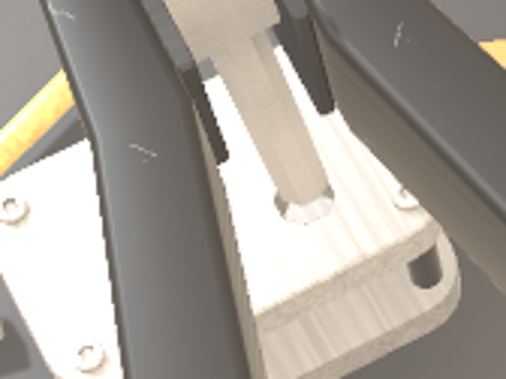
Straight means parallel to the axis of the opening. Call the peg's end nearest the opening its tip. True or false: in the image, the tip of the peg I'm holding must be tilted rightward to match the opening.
False
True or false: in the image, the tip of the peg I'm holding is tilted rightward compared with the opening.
True
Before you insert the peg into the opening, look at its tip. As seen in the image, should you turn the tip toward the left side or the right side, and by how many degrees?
The left side, 3 degrees
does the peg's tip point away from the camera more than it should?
yes
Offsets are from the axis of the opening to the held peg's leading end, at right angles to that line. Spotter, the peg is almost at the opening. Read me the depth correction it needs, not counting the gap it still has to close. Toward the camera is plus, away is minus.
-3.8 mm
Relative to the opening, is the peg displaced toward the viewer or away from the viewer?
Toward the viewer
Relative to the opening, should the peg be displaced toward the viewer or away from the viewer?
Away from the viewer
